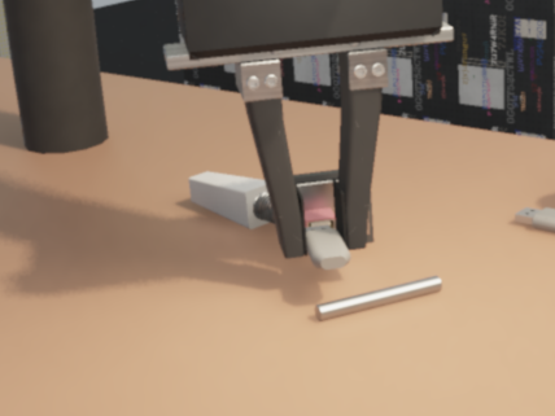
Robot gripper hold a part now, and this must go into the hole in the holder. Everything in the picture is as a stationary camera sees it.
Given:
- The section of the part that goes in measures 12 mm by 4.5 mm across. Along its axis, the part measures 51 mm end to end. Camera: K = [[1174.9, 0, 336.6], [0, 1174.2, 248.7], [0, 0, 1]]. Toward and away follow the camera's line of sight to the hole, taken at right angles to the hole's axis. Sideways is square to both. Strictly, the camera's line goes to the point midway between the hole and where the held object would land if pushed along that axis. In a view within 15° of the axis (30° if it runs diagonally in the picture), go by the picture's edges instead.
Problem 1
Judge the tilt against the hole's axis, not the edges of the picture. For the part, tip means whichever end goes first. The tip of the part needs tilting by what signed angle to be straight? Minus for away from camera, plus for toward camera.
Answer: +4°

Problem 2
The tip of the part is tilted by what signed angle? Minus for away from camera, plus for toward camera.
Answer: -4°

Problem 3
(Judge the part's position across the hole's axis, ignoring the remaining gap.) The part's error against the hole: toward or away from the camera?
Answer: Toward

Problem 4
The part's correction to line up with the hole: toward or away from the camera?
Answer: Away

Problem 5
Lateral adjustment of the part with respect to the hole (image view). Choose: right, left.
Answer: Right
